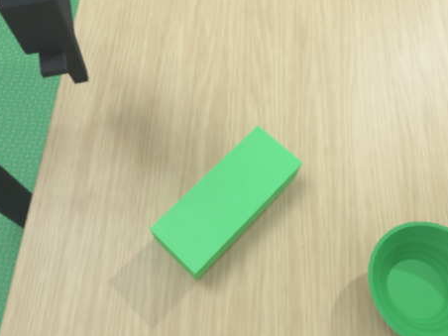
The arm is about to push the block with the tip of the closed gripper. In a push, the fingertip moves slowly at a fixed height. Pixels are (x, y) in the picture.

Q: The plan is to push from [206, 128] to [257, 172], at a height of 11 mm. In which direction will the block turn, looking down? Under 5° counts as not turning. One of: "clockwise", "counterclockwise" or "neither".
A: clockwise
